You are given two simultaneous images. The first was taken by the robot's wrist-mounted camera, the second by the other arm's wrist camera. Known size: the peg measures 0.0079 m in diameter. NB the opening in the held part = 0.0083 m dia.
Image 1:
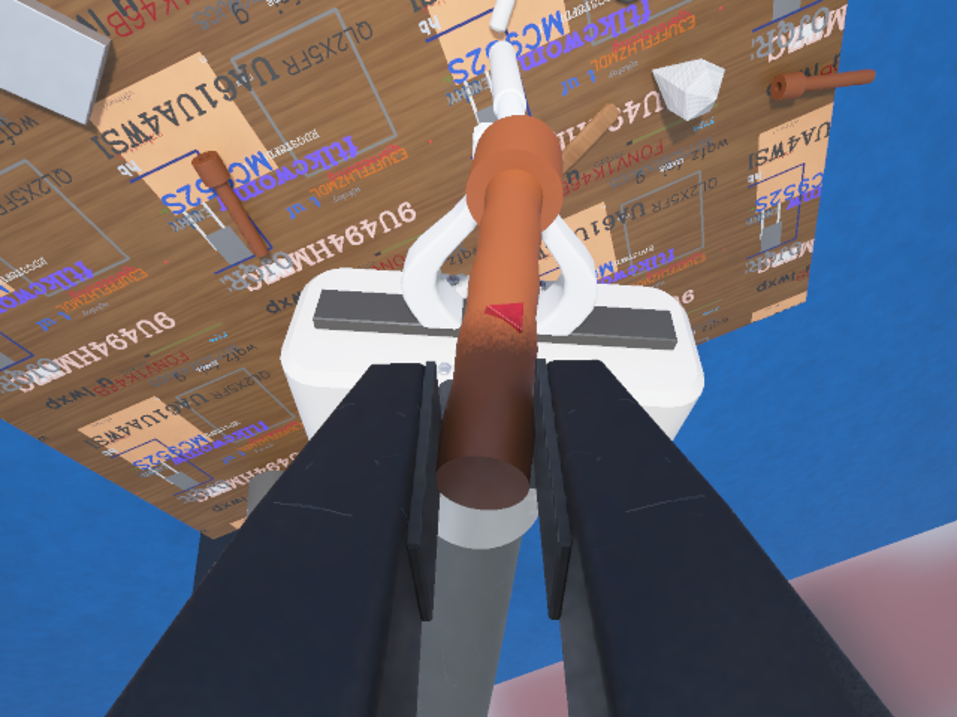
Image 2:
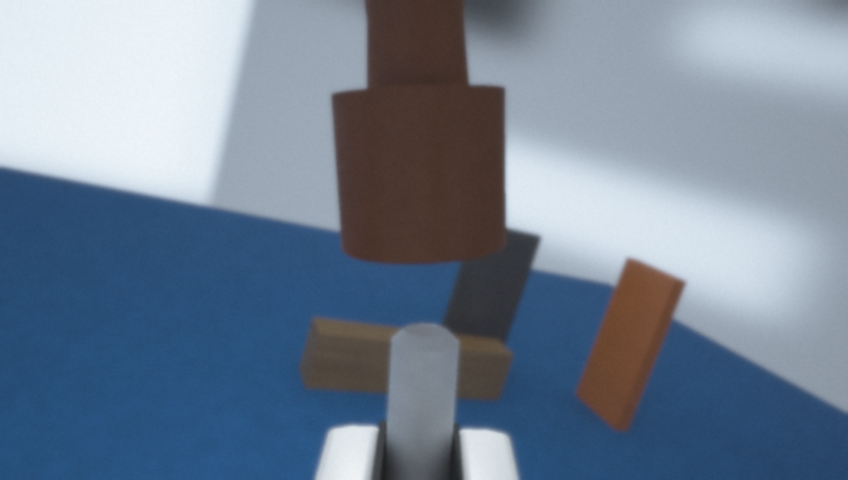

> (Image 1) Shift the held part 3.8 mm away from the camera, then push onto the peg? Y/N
No. Swing the held part's tail end 6° right and 2° towards the camera, pivoting on its leading end. Then make that move, and slide it straight on.
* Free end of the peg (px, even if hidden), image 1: [517, 159]
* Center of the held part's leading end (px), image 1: [518, 159]
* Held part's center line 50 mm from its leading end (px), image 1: [503, 291]
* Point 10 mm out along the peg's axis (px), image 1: [520, 175]
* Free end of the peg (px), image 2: [426, 330]
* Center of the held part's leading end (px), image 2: [424, 245]
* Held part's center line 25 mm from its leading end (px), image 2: [415, 28]
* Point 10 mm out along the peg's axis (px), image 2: [431, 245]
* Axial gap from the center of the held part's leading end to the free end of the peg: 9.5 mm
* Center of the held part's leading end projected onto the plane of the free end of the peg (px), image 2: [419, 321]
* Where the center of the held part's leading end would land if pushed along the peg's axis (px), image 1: [515, 144]
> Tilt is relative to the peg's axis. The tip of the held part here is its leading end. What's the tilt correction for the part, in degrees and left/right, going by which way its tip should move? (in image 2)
6° left
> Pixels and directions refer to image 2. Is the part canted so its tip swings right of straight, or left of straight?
Right
